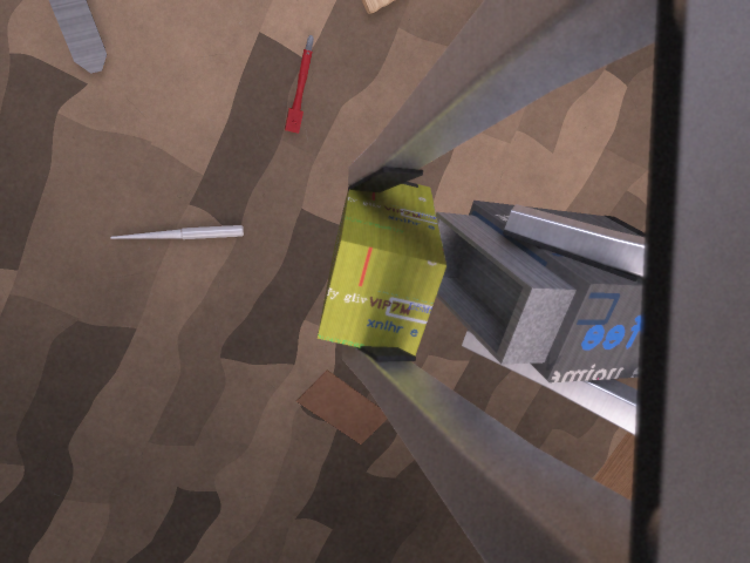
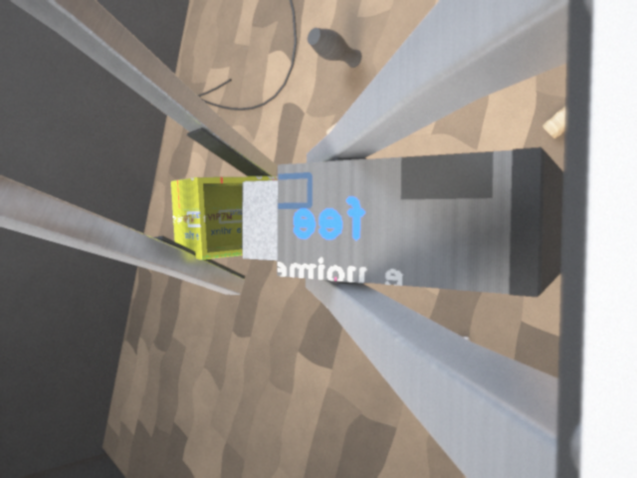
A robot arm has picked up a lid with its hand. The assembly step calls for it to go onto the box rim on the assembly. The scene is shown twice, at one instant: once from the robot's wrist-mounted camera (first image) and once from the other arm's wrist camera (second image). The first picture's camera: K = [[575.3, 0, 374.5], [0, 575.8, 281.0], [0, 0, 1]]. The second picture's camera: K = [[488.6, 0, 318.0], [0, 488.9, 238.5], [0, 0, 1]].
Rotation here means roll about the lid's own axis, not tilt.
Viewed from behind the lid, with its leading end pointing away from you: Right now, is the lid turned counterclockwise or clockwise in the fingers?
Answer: Clockwise

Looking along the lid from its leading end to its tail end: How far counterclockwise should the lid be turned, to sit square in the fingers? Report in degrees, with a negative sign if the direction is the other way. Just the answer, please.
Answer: -27

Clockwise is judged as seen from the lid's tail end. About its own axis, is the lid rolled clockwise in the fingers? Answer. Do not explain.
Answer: Yes

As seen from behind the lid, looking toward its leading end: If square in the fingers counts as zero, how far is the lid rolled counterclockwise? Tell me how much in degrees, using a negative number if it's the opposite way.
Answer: -27
